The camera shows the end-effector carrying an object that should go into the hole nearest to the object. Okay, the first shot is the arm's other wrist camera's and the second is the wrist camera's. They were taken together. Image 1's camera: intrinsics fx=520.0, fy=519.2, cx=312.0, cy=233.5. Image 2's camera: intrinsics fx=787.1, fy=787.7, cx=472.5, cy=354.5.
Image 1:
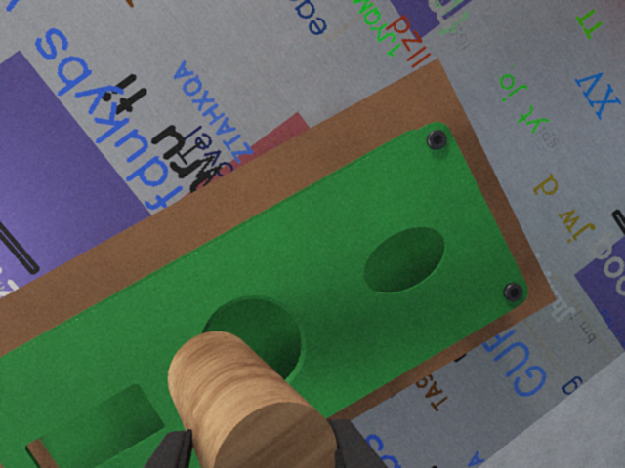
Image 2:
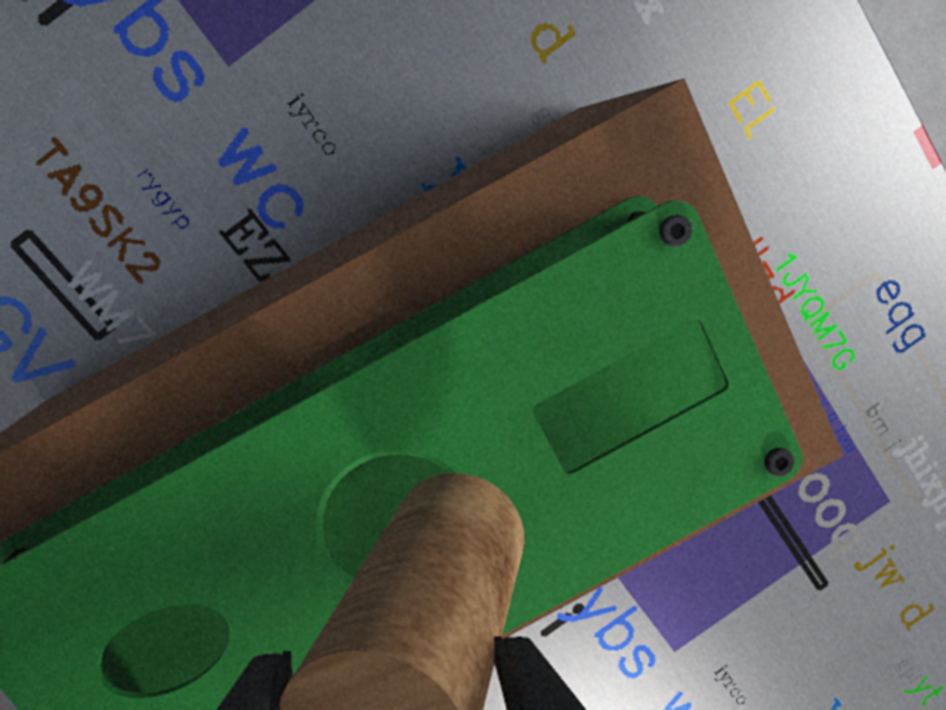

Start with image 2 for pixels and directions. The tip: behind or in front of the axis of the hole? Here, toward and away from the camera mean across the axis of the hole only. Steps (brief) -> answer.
Image 2: tip at (459, 533), hole at (397, 525)
Image 1: tip at (212, 374), hole at (253, 347)
Let g be the gap along the axis, d the offset away from image 2's camera, and s the offset to the right in image 2
s ≈ 11.8 mm
In image 2 it looks 2.4 mm out along the axis: 0.43 g + 0.9 d - 0.07 s = 2.4
In image 1 it looks 7.2 mm out along the axis: 0.3 g - 0.95 d + 0.12 s = 7.2
Solving: g = 12.2 mm, d = -2.2 mm
So: in front

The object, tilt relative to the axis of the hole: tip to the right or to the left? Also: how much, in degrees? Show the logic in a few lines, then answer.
Tip at (459, 533)
30 mm back along its center line: (420, 623)
If it were straight, that would be at (478, 622)
The difference has a component of 57.0 px to the left
At about 6.54 px/mm, that's 57.0 / 6.54 = 8.7 mm
Its rear end leans asin(8.7 / 30) = 17° that way, so its tip points to the right
So: right, 17°

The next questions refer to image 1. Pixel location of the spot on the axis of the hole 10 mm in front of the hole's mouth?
(253, 358)

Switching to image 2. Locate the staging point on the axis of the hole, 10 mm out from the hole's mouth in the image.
(398, 548)

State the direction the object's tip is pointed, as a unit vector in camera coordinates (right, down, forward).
[0.18, -0.25, 0.95]

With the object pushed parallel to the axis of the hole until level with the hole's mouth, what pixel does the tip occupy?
(453, 506)

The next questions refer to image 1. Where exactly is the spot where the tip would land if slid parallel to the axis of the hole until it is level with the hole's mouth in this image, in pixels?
(215, 360)

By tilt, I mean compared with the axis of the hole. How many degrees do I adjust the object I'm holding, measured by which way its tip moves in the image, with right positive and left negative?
17°

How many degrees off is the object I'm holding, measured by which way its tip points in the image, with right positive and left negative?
-17°
